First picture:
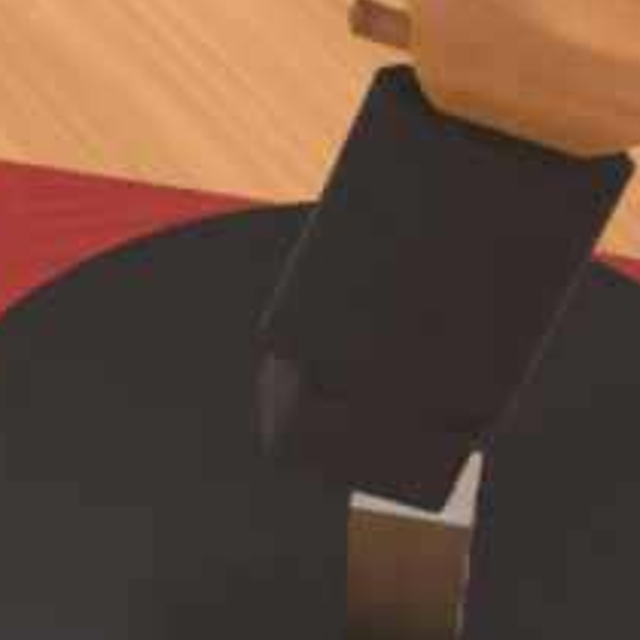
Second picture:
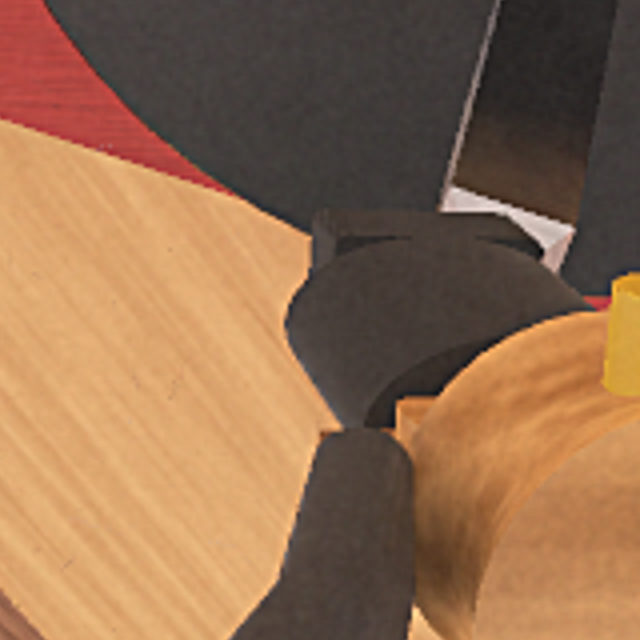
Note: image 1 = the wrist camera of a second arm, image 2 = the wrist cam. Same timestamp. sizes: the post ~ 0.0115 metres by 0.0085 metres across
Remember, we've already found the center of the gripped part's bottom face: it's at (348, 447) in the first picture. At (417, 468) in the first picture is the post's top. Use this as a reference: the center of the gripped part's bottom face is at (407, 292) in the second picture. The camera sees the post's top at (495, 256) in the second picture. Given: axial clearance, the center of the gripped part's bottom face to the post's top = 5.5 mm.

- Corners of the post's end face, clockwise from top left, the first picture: (381, 441), (461, 455), (454, 496), (373, 482)

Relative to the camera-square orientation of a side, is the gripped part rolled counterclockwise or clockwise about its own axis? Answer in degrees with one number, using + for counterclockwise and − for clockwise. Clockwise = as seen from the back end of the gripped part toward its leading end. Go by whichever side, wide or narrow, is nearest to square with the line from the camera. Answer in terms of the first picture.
+19
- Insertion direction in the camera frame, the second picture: [0.12, -0.59, 0.80]

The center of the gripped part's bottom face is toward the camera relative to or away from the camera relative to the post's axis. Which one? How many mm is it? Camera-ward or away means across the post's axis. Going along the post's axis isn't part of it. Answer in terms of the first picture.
Toward, 1.9 mm

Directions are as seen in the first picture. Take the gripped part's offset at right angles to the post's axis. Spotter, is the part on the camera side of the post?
Yes
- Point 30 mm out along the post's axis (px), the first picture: (434, 277)
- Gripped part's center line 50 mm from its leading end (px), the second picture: (593, 501)
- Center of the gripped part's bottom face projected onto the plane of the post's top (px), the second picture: (417, 255)
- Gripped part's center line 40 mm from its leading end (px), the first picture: (522, 87)

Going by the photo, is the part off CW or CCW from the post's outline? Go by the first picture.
It's off 10° CCW.

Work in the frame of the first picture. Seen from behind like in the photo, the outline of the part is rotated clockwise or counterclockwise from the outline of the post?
counterclockwise
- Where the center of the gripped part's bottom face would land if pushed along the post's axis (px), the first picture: (346, 480)
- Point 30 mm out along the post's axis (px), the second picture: (443, 479)

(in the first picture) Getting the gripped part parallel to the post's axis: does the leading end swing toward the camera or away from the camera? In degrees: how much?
Away, 24°

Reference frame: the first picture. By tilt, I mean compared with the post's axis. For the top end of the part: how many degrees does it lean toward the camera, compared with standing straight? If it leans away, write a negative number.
-24°
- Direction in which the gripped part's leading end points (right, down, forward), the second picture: [-0.29, -0.28, 0.91]
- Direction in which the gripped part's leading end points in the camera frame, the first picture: [-0.36, 0.82, 0.45]

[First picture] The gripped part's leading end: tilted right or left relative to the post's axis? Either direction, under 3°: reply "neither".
Left

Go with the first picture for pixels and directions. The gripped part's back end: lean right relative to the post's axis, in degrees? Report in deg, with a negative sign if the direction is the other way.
+19
